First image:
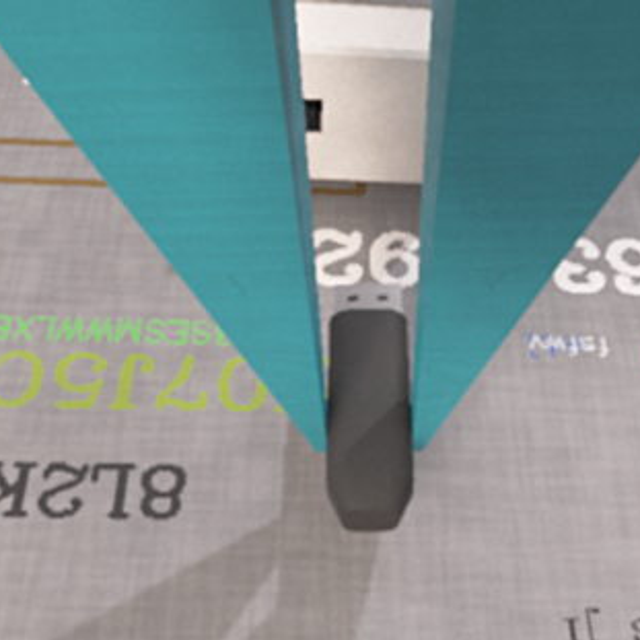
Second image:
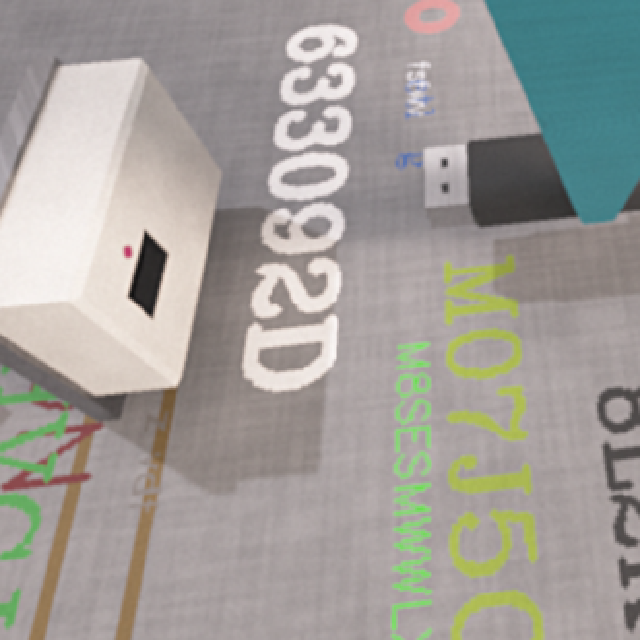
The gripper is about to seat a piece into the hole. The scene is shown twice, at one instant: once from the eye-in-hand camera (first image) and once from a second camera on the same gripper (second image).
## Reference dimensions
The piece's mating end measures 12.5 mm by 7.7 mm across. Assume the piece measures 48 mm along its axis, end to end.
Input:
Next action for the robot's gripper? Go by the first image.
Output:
Turn the piece 5° clockwise, as seen from its back end. Move the piece 16.1 mm left and 5.8 mm toward the camera. Then push it straight in.
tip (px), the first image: (367, 296)
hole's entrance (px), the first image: (291, 115)
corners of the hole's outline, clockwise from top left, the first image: (260, 96), (322, 99), (322, 133), (262, 130)
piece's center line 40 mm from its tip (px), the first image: (369, 477)
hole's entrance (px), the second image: (148, 274)
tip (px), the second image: (427, 189)
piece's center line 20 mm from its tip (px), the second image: (536, 177)
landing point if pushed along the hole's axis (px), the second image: (183, 213)
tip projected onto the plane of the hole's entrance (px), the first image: (366, 141)
